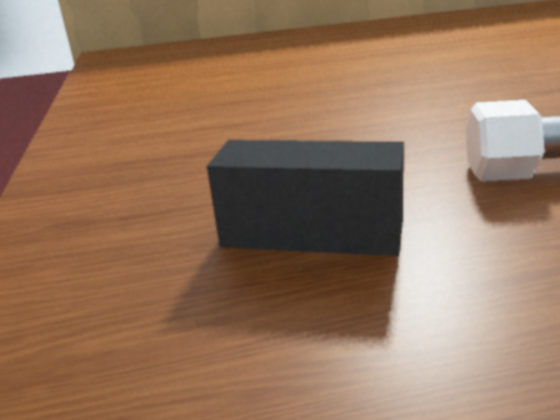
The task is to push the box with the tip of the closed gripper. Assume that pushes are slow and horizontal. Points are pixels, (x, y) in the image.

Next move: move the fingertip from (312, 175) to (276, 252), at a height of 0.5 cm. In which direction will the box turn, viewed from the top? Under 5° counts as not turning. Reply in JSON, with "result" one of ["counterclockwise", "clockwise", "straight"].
{"result": "counterclockwise"}
